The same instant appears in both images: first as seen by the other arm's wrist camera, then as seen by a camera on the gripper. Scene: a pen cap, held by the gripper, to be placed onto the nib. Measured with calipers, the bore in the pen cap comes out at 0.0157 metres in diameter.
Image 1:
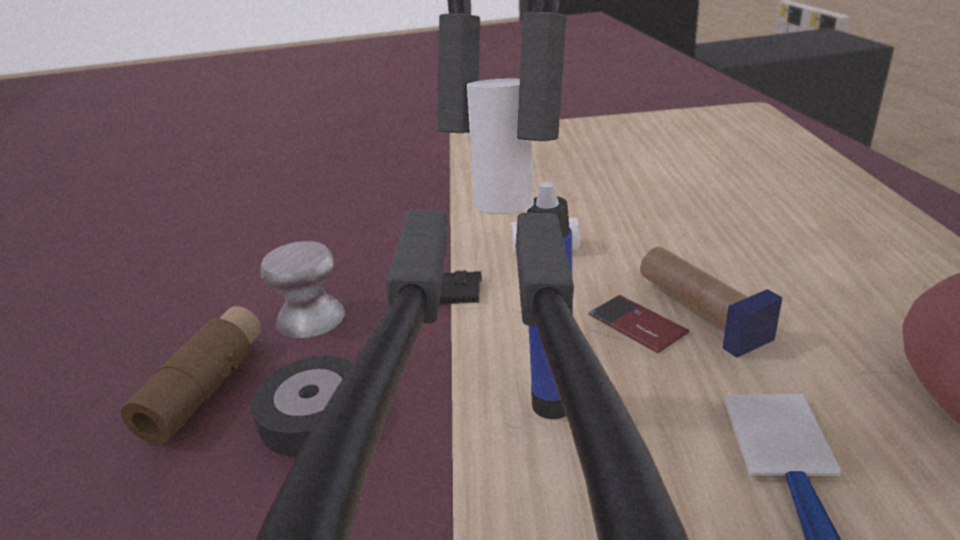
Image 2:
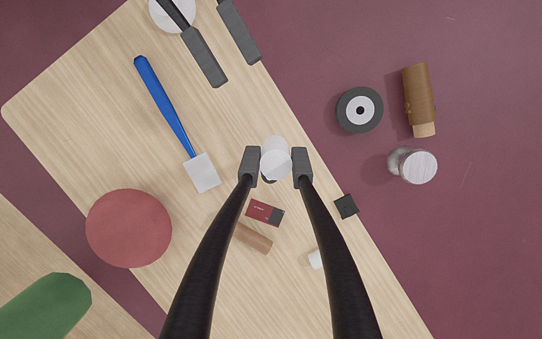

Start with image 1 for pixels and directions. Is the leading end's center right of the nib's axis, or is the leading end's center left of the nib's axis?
Left
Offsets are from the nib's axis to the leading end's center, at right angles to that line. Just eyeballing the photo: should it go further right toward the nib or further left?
It should go further right.
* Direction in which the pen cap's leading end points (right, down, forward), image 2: [-0.01, -0.34, 0.94]
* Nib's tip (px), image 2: [269, 177]
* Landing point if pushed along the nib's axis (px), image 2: [275, 147]
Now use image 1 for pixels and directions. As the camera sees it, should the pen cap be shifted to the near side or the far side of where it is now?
the far side
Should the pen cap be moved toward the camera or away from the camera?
away from the camera
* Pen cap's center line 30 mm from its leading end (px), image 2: [275, 161]
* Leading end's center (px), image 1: [504, 205]
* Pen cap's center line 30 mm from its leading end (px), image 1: [499, 107]
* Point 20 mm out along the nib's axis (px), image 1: [545, 126]
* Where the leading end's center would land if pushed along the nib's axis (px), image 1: [504, 209]
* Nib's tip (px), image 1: [546, 184]
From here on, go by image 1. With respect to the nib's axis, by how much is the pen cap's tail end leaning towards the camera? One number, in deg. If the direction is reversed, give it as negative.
-8
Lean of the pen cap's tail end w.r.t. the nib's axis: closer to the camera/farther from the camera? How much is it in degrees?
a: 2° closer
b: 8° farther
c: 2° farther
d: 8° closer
b
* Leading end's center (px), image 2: [275, 147]
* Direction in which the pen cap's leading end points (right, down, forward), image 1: [0.06, 0.92, 0.39]
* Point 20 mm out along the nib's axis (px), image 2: [267, 184]
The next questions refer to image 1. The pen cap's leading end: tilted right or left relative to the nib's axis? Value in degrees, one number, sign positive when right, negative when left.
-1
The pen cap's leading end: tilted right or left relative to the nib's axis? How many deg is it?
Left, 1°
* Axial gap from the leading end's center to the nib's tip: 1.4 mm
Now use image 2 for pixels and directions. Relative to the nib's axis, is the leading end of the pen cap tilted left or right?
Left
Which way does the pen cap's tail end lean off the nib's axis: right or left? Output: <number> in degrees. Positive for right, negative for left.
3
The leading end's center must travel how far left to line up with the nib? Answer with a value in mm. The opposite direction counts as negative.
4.2
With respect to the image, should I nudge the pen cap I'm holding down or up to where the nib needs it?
down
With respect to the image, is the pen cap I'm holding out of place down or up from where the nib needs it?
up
